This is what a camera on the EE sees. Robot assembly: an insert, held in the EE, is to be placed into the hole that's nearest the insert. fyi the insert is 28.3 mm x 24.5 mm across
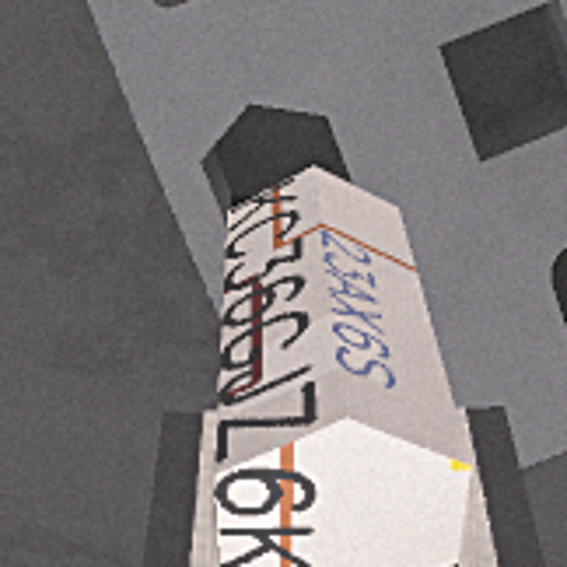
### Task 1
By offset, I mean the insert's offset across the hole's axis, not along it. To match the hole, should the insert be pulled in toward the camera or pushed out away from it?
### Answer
Pushed out
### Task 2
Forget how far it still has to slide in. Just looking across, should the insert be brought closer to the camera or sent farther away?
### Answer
farther away
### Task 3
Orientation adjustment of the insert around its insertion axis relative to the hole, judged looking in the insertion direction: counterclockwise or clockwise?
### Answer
counterclockwise
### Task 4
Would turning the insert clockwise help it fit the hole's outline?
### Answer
No.
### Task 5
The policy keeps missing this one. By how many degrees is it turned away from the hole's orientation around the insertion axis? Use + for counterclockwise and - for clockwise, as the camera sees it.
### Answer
-21°
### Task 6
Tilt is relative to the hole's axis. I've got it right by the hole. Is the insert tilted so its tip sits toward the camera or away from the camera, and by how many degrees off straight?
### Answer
Tip toward the camera, 8°
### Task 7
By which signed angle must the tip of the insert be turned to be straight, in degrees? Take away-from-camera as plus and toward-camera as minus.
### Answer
+8°
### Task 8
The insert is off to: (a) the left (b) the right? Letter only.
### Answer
b
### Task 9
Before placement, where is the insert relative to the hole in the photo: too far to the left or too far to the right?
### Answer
It's too far to the right.
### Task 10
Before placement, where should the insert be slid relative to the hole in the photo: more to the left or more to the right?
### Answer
It should be slid more to the left.
